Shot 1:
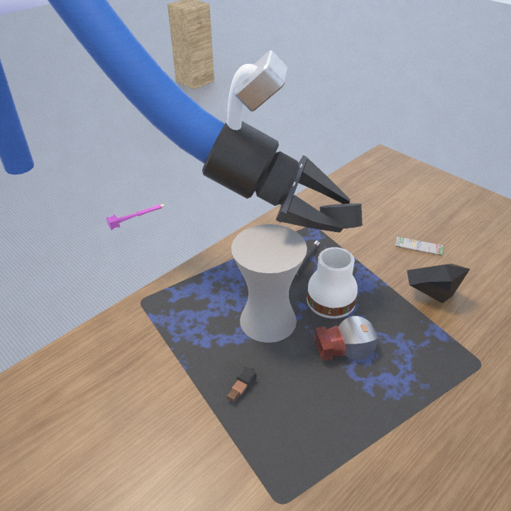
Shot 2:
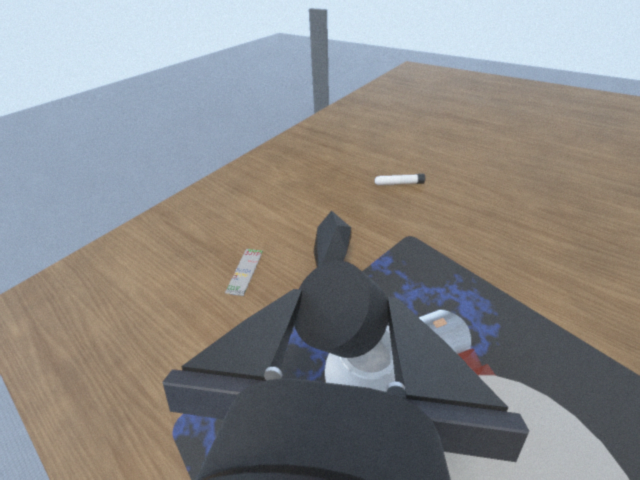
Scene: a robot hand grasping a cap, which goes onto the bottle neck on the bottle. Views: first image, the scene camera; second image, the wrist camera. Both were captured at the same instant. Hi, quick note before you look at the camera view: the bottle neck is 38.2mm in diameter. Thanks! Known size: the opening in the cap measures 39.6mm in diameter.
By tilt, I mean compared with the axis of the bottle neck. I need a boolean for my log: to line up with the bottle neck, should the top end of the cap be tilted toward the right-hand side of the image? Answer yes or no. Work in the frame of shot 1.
yes
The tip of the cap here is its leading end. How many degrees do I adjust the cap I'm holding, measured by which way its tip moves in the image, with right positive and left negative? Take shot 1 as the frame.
-10°
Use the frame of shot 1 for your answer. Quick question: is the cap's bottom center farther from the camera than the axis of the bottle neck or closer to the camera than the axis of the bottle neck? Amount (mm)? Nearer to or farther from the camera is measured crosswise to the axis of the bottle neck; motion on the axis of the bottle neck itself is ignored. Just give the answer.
farther, 11.9 mm
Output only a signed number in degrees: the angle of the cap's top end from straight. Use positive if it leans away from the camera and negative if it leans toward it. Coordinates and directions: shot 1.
31
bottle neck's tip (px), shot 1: [336, 258]
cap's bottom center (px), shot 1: [341, 226]
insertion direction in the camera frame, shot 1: [0.01, 0.75, 0.66]
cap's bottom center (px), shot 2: [350, 314]
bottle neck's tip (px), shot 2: [368, 345]
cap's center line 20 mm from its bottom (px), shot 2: [330, 303]
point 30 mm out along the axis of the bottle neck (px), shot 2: [373, 321]
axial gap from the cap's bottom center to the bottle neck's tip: 34.0 mm
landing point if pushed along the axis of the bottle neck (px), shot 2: [348, 342]
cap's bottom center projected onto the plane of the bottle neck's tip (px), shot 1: [338, 251]
